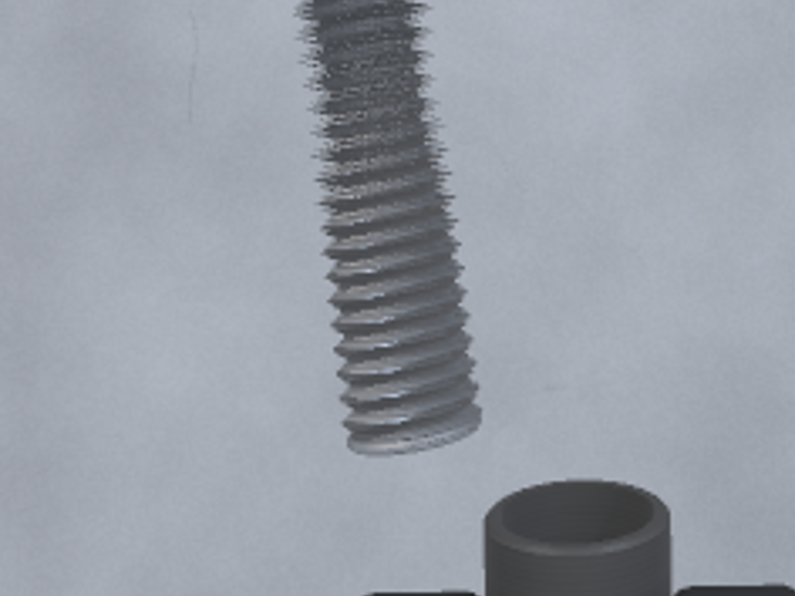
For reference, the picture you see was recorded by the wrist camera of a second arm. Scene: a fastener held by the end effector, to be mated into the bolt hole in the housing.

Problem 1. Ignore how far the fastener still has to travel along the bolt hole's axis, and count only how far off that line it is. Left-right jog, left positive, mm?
-14 mm

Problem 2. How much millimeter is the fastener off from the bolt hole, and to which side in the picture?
14 mm to the left

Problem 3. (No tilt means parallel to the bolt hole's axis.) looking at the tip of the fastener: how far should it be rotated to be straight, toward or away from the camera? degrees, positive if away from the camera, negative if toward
+4°

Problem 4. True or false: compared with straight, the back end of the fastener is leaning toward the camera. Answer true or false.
false

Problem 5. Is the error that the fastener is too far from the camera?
Yes

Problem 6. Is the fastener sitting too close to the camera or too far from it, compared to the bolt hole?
Too far

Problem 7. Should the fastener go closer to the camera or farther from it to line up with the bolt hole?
Closer

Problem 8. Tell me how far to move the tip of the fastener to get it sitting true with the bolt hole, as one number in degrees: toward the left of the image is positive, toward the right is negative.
6°
